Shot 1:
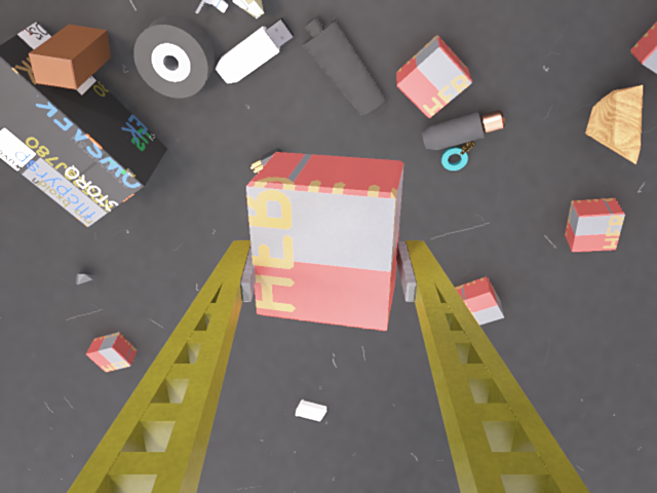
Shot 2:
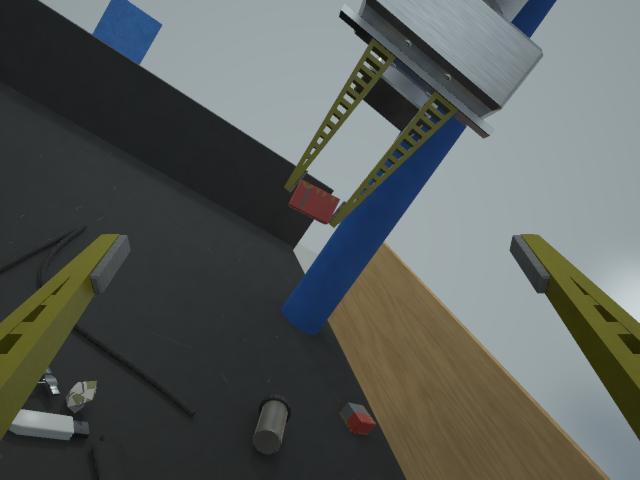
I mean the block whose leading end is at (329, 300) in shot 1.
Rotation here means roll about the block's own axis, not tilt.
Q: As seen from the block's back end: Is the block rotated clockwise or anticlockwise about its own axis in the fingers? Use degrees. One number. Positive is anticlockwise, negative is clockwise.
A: -12

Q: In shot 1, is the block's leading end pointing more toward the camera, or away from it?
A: Away

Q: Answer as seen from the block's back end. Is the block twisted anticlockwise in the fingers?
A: No

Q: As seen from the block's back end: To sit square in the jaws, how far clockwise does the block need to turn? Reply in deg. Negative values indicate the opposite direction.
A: -12

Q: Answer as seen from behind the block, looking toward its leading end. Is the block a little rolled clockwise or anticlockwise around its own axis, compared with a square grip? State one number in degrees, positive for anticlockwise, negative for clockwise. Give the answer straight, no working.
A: -12

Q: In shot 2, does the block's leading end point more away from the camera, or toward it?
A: Toward
